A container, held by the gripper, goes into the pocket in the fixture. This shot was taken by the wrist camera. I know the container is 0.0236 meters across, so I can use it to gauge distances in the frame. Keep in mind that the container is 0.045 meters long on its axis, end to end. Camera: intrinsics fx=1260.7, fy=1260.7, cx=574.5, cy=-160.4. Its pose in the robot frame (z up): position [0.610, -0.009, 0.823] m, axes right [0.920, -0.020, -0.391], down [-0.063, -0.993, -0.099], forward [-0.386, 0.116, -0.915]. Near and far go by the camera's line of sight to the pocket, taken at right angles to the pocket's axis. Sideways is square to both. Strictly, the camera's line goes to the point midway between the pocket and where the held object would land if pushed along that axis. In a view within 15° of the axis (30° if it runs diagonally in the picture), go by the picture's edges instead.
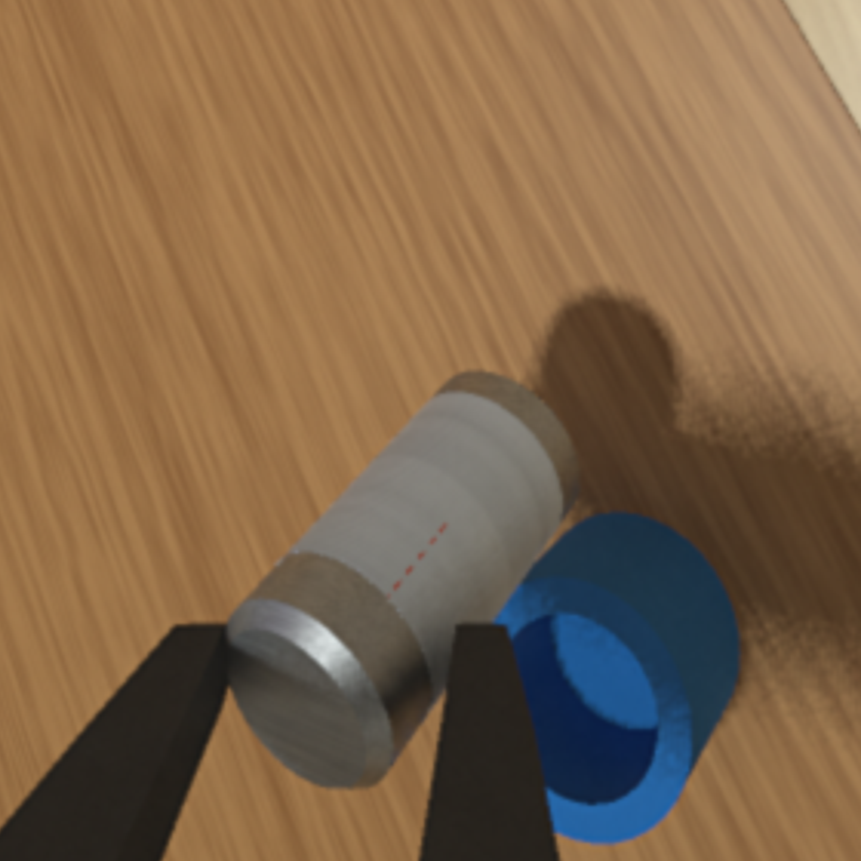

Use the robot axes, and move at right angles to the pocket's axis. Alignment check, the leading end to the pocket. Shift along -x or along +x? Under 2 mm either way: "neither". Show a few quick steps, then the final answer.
Move right ≈ 30.3 mm, along [0.72, -0.69, 0.00]
Move farther from the camera ≈ 25.3 mm, along [-0.69, -0.72, 0.00]
x: 30.3 × 0.72 + 25.3 × -0.69 = 4.4 mm
So: +x
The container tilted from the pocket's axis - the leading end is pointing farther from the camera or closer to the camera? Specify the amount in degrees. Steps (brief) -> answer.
Leading end at (512, 438)
30 mm back along its center line: (380, 602)
If it were straight, that would be at (400, 524)
The difference has a component of 75.2 px farther from the camera
At about 7.51 px/mm, that's 75.2 / 7.51 = 10.0 mm
Its back end leans asin(10.0 / 30) = 19° that way, so its leading end points closer to the camera
So: 19 degrees closer
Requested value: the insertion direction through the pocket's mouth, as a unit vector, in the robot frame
[0.00, 0.00, -1.00]
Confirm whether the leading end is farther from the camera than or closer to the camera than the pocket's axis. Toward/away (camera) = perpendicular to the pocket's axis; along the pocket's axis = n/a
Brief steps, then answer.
Leading end at (512, 438), pocket at (575, 708)
Gap along the axis ≈ 10.4 mm
Pushed straight in, it lands at (543, 414)
Its miss has a component of 158.5 px closer to the camera
Scale that way ≈ 6.27 px/mm
Offset = 158.5 / 6.27 = 25.3 mm
So: Closer
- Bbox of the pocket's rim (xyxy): [497, 613, 657, 804]
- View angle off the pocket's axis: 36 degrees
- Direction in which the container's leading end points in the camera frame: [0.48, -0.25, 0.84]
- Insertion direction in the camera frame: [0.39, 0.10, 0.91]
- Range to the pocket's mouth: 21.6 cm
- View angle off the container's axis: 51 degrees
